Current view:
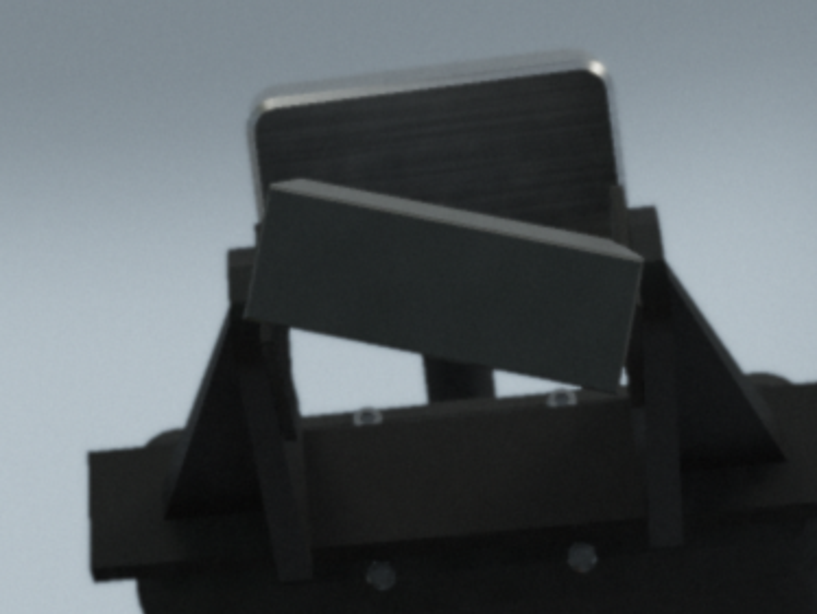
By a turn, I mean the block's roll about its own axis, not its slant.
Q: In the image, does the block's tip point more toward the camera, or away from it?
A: toward

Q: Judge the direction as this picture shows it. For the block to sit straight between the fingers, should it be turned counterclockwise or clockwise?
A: counterclockwise
